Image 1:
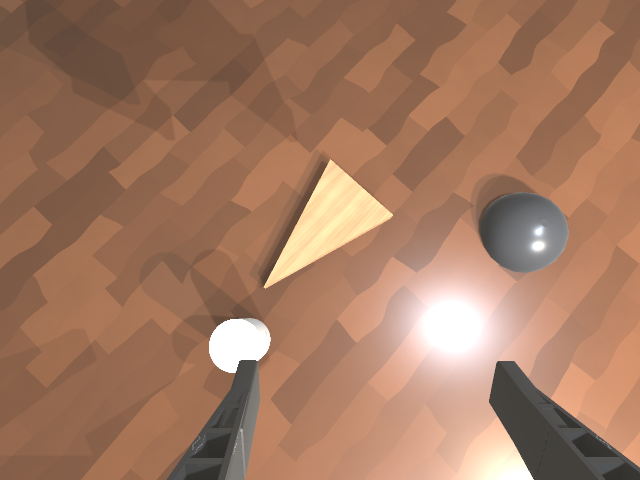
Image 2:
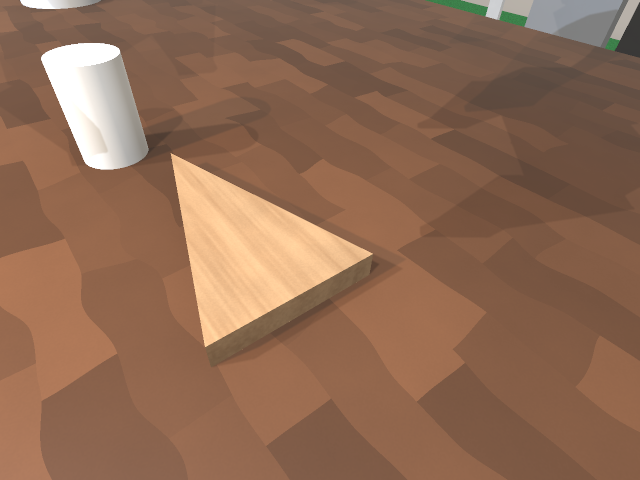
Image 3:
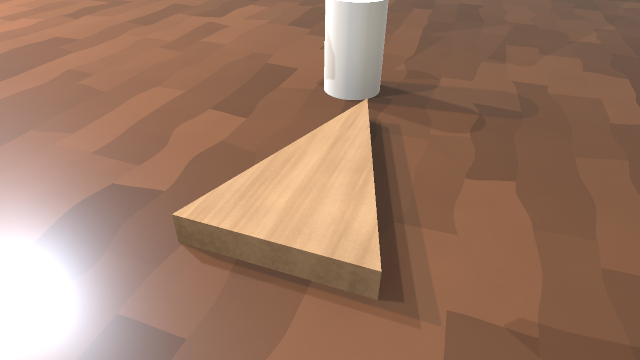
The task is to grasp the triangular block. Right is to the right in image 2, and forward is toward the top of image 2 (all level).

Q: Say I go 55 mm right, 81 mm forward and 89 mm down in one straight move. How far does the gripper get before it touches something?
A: All the way
